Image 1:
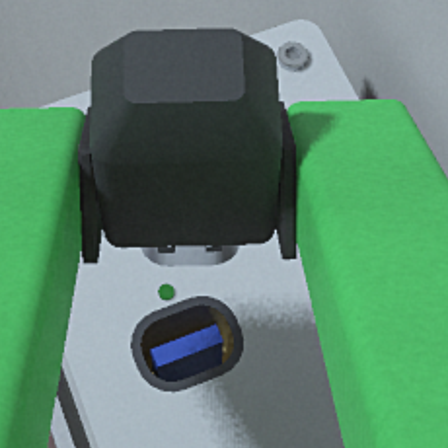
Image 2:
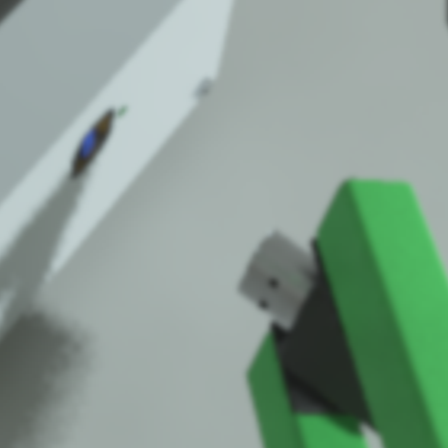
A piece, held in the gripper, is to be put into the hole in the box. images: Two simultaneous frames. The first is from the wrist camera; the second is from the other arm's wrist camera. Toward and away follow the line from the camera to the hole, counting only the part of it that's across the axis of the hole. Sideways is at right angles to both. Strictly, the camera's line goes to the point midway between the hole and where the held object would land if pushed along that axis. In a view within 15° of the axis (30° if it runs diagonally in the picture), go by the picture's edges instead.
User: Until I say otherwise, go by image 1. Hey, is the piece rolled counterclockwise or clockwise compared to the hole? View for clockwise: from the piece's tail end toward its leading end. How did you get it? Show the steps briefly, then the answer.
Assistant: Across its leading end, its midline runs from (138, 233) to (241, 231)
Matched to the hole, that would run from (142, 250) to (237, 214)
So it's rolled about 21° clockwise
Answer: clockwise
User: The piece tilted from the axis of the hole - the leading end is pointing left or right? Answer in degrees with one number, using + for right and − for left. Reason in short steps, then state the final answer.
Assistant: Leading end at (189, 232)
30 mm back along its center line: (184, 82)
If it were straight, that would be at (190, 80)
The difference has a component of 6.2 px left
At about 11.86 px/mm, that's 6.2 / 11.86 = 0.5 mm
Its tail end leans asin(0.5 / 30) = 1° that way, so its leading end points right
Answer: 1
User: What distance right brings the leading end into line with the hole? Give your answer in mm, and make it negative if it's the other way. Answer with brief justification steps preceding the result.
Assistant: Leading end at (189, 232), hole at (187, 343)
Gap along the axis ≈ 28.3 mm
Pushed straight in, it lands at (189, 334)
Its miss has a component of 2.4 px right
Scale that way ≈ 8.42 px/mm
Offset = 2.4 / 8.42 = 0.3 mm
Answer: -0.3
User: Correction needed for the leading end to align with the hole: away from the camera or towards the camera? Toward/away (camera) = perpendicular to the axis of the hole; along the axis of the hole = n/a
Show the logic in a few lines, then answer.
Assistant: Image 1: leading end at (189, 232), hole at (187, 343)
Image 2: leading end at (255, 259), hole at (92, 143)
Let g be the gap along the axis, d the offset away from image 1's camera, and s the offset to the right in image 1
s ≈ 0.3 mm
In image 1 it looks 10.9 mm out along the axis: 0.35 g + 0.94 d = 10.9
In image 2 it looks 27.6 mm out along the axis: 0.97 g + 0.17 d + 0.18 s = 27.6
Solving: g = 28.2 mm, d = 1.1 mm
Answer: towards
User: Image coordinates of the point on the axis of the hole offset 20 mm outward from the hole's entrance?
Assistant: (187, 274)
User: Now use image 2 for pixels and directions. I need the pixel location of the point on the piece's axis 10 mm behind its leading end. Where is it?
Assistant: (315, 303)
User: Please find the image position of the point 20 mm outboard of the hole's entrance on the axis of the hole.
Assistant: (204, 226)
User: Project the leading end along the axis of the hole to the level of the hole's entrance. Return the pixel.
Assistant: (96, 141)
